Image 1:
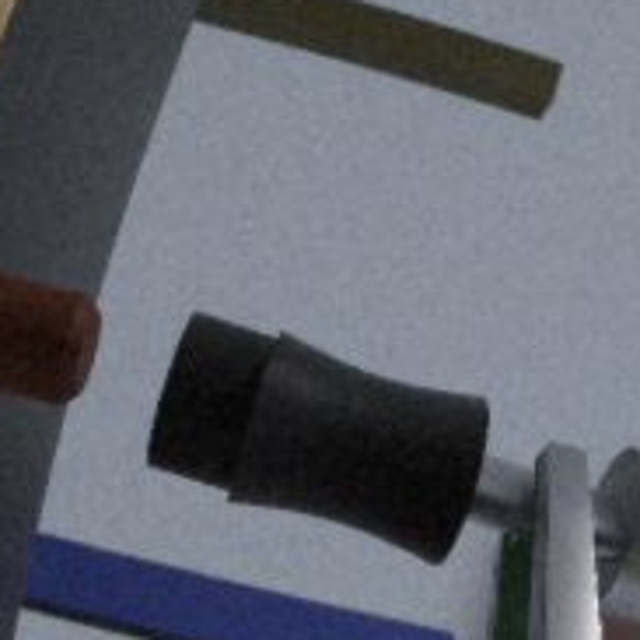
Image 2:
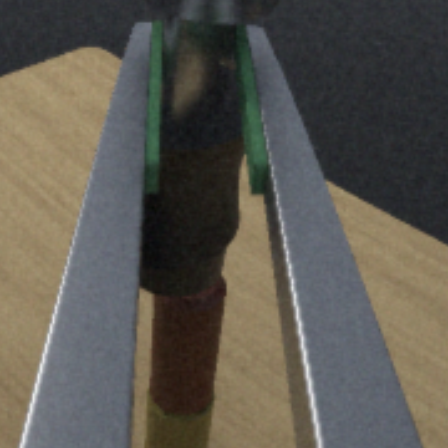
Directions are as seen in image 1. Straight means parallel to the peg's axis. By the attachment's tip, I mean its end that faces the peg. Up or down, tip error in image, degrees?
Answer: Up 3°
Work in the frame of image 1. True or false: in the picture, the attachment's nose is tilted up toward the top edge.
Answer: True
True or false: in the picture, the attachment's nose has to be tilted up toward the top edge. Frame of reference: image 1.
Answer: False
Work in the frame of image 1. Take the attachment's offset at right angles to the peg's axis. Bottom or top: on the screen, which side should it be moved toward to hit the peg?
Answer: top
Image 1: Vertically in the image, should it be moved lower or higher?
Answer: Higher
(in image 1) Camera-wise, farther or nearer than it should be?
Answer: Nearer
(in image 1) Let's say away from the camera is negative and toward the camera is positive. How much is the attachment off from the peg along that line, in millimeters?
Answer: +8.6 mm
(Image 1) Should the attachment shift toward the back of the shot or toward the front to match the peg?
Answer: Toward the back
